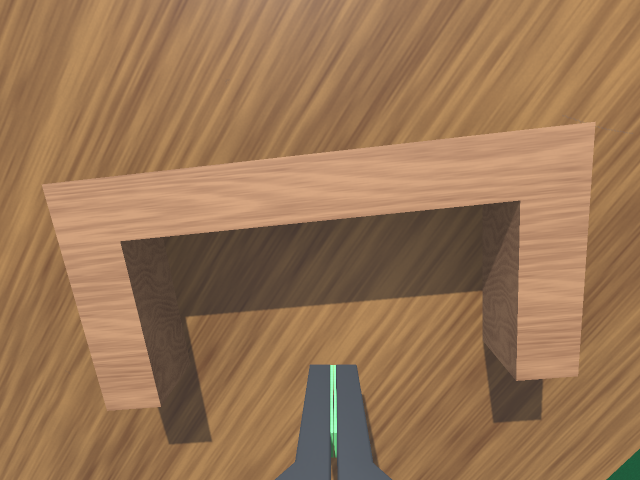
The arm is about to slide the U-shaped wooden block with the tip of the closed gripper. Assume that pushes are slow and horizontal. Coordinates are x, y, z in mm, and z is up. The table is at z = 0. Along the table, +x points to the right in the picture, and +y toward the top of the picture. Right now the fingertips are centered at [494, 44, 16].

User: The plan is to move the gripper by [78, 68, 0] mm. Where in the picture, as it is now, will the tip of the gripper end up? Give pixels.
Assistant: [591, 183]

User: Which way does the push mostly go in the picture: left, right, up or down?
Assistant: right

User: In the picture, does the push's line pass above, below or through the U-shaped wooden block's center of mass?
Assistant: Below it

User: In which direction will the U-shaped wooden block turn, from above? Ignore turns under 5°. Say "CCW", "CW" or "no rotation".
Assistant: CCW

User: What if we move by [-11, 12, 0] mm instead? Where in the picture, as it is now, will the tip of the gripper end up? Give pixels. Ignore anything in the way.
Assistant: [301, 345]
